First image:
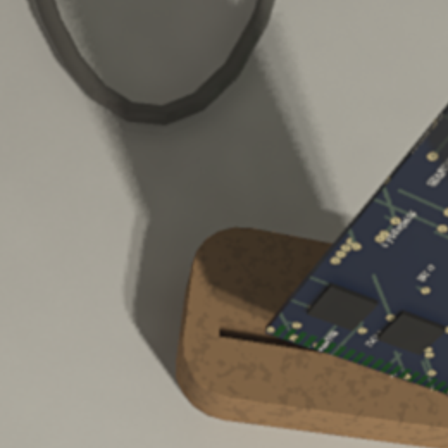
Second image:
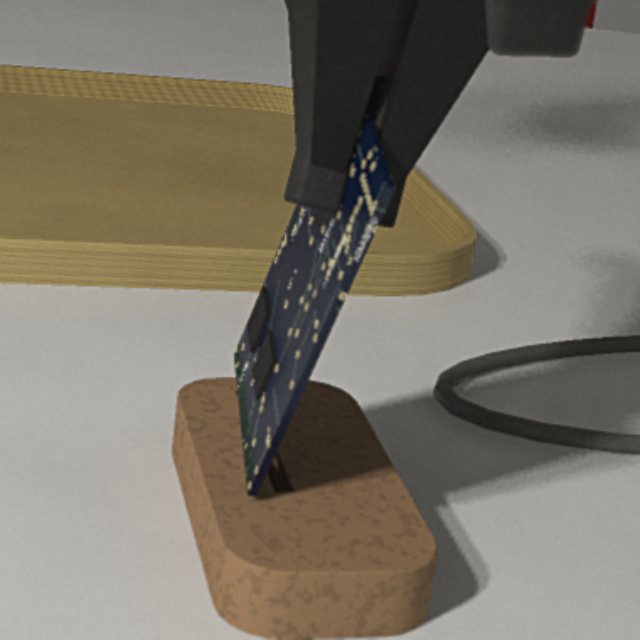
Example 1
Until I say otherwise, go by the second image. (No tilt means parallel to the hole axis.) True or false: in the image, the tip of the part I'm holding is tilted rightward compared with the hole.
False

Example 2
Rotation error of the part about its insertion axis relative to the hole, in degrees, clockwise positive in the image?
+3

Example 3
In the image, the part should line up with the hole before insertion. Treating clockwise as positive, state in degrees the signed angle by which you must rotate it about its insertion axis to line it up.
-3°

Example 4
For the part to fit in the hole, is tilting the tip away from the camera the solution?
No

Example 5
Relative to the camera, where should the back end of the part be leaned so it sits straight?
Away from the camera

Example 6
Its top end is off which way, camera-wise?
Toward the camera.

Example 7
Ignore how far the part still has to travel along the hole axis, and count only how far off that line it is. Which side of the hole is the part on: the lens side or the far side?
the lens side

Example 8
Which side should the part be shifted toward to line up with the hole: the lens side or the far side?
the far side

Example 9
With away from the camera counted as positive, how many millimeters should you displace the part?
6.6 mm

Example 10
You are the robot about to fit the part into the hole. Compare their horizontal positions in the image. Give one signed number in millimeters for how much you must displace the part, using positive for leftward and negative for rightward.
-3.8 mm

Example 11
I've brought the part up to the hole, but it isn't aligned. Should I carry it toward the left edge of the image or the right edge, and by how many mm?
The right edge, 3.8 mm
